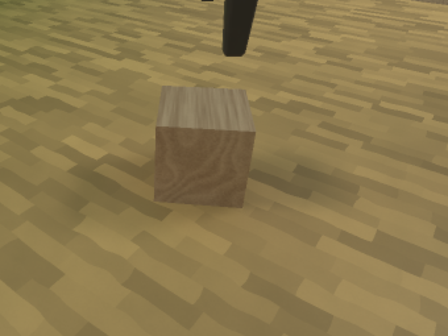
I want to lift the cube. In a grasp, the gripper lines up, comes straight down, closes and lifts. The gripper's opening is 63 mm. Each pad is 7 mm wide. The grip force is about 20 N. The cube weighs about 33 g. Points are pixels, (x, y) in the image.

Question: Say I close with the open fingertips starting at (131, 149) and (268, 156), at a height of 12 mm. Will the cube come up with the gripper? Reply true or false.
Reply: true
